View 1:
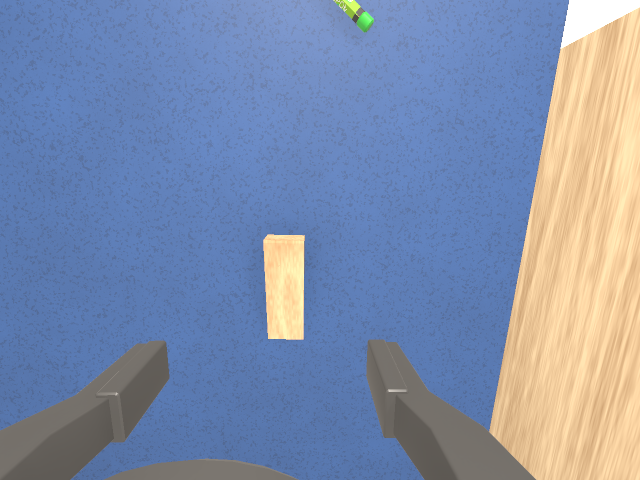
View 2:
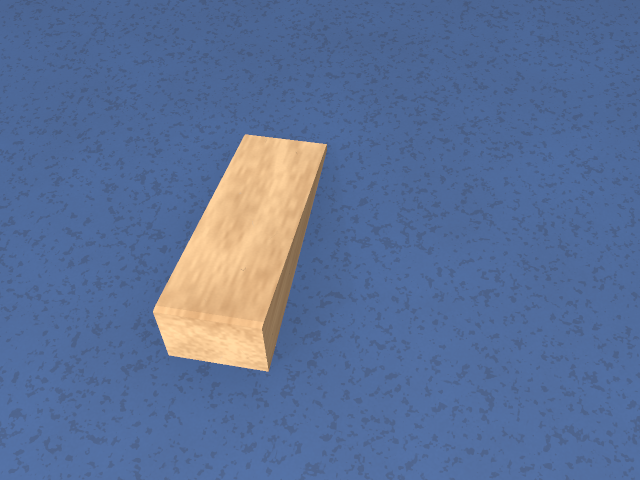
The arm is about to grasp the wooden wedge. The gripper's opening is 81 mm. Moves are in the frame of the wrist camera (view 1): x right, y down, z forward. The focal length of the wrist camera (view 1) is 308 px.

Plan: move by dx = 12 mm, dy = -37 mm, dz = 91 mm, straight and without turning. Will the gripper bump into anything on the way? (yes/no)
no

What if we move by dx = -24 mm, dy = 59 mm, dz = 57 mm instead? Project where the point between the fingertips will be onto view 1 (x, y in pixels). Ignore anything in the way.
(244, 421)

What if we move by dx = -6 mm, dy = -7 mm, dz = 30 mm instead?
(266, 323)
